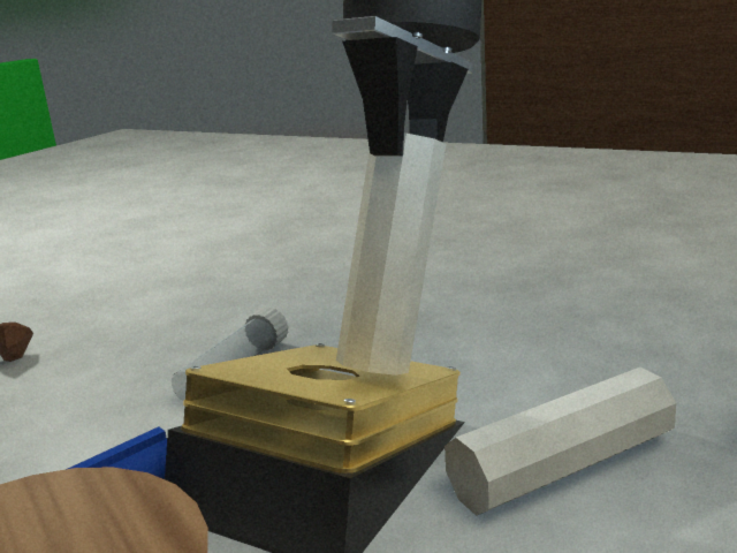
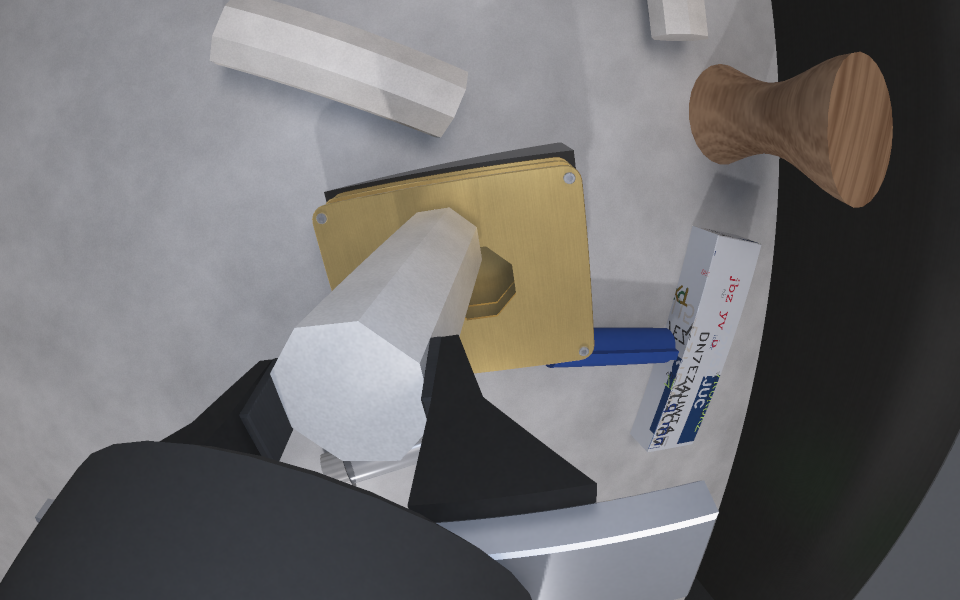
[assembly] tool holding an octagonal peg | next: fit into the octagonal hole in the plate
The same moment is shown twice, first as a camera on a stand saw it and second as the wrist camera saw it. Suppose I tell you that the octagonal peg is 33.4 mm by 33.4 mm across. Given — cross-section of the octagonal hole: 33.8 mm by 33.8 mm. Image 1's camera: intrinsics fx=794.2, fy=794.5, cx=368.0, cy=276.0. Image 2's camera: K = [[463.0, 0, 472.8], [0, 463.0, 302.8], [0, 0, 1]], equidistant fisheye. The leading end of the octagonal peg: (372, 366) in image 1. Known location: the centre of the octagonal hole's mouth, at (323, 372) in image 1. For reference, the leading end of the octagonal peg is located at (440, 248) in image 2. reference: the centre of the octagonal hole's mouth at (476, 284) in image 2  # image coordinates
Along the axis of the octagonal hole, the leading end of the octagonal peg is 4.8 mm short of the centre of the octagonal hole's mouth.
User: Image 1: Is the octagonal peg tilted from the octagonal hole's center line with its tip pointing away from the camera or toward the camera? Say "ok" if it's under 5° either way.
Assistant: ok

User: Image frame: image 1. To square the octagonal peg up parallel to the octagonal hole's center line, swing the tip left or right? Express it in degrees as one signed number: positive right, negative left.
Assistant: +4

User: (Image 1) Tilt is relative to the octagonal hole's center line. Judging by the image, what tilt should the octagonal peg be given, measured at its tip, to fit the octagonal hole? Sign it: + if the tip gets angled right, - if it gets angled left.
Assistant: 4°
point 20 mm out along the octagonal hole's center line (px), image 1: (326, 331)
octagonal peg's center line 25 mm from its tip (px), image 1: (380, 315)
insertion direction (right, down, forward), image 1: [-0.08, 0.99, 0.07]
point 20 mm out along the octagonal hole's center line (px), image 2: (474, 303)
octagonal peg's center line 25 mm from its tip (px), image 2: (428, 266)
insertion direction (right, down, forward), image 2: [0.04, -0.42, 0.91]
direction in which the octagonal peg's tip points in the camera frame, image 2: [0.10, -0.38, 0.92]
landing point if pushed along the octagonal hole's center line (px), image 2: (441, 245)
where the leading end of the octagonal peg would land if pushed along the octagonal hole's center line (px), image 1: (371, 376)

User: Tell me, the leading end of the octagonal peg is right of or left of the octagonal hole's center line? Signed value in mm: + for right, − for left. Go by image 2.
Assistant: -18.1

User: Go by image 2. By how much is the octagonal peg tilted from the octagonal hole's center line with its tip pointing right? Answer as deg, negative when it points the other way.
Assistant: +4

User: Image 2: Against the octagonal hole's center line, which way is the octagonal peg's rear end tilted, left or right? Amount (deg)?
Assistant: 4° left

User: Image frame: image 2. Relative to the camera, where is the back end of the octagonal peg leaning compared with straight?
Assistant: Toward the camera

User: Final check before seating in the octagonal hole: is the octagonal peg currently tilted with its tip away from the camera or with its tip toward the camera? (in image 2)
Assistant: It is tilted with its tip 2° away from the camera.

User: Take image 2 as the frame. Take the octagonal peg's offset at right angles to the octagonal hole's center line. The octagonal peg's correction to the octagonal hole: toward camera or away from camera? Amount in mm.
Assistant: Away from camera, 15.0 mm.

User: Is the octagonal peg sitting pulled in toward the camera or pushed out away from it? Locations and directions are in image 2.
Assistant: Pulled in toward the camera, 15.0 mm.
